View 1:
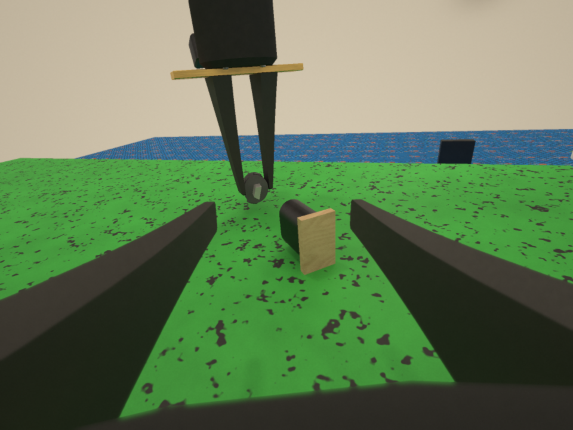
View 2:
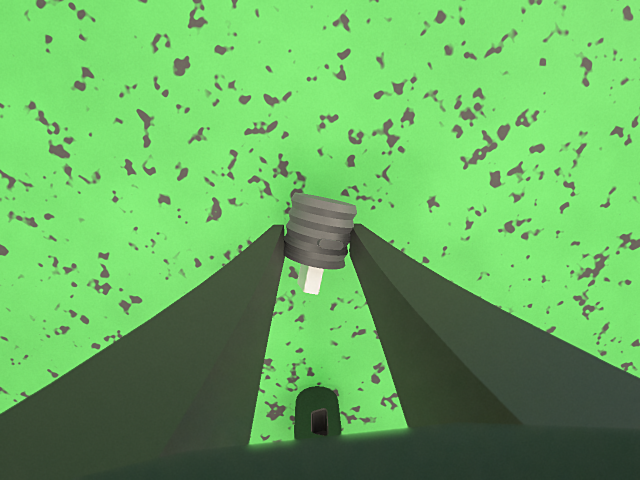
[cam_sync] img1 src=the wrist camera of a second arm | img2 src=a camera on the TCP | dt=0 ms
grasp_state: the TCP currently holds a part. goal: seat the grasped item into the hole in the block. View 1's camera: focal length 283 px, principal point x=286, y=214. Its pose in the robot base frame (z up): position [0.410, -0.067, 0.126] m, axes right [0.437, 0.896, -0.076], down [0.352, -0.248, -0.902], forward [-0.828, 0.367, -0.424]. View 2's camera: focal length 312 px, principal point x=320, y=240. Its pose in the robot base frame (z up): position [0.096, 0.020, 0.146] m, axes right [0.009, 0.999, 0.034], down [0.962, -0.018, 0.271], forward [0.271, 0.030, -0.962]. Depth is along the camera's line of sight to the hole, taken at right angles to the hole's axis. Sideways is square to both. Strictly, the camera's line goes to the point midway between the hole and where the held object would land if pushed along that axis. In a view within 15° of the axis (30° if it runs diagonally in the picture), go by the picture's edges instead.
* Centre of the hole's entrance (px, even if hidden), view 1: x=292, y=216
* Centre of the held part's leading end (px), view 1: x=257, y=192
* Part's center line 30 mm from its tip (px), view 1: x=254, y=186
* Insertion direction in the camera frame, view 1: [0.44, 0.35, -0.83]
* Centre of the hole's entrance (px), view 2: x=319, y=421
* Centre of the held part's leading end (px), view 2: x=306, y=287
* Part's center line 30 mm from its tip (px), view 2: x=321, y=217
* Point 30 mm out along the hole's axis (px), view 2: x=318, y=368
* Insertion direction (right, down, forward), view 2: [0.01, 0.96, 0.27]
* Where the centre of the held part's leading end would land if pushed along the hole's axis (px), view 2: x=309, y=422
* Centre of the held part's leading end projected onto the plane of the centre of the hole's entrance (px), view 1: x=287, y=217
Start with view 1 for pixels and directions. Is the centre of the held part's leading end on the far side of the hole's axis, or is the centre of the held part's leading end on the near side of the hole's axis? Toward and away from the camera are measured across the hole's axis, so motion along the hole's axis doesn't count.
Near side
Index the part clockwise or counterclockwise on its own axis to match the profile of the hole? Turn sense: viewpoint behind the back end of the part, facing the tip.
Clockwise
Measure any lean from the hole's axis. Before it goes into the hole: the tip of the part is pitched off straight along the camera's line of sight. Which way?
Toward the lens
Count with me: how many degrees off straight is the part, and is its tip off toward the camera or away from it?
12 degrees, toward the camera.
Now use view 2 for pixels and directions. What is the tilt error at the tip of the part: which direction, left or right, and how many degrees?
Left, 12°
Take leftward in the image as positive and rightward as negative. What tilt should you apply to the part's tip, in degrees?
-12°
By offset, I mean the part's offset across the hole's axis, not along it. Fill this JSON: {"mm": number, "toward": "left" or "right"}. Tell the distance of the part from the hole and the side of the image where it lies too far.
{"mm": 5, "toward": "left"}
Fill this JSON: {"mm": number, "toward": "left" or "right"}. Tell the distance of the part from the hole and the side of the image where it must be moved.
{"mm": 5, "toward": "right"}
